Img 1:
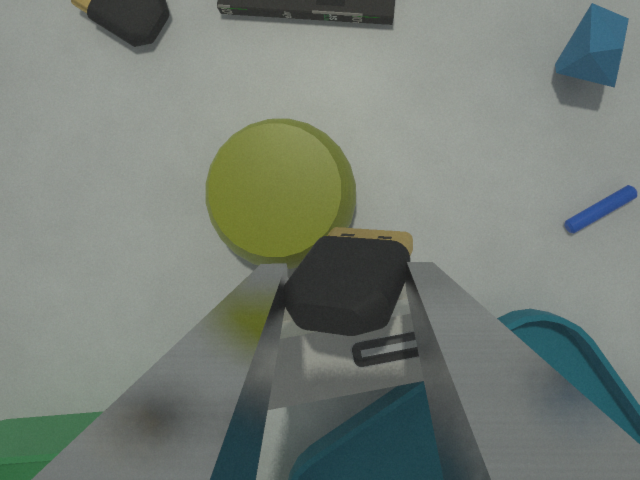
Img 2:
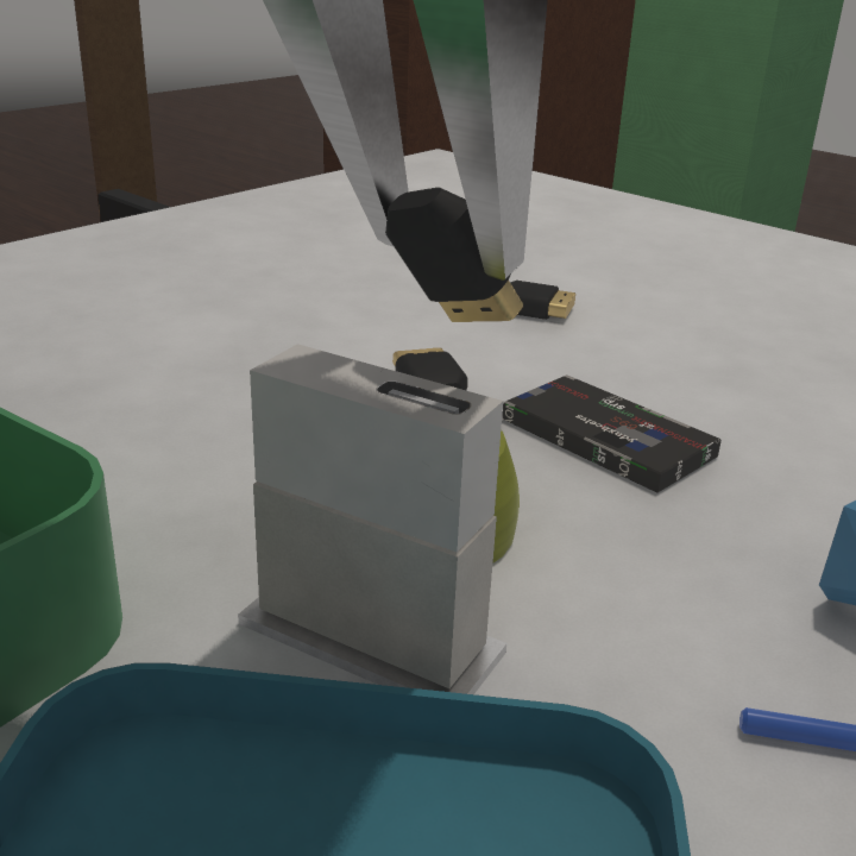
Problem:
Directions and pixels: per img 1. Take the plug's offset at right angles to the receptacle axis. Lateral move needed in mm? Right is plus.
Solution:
7.0 mm

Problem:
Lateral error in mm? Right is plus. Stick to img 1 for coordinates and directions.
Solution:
-7.0 mm

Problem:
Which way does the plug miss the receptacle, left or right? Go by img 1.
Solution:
left

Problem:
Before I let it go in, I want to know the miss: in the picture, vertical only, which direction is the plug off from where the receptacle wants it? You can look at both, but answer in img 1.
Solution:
Up

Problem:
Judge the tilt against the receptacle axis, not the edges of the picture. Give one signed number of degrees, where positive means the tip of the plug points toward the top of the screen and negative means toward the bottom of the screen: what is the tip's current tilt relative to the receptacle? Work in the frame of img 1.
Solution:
27.4

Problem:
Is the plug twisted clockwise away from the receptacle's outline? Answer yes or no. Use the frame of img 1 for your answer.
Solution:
Yes

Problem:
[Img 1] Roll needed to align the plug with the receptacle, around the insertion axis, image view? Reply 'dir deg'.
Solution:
ccw 10.7

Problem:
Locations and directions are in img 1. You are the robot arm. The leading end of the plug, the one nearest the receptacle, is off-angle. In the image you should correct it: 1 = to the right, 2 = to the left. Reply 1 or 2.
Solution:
2
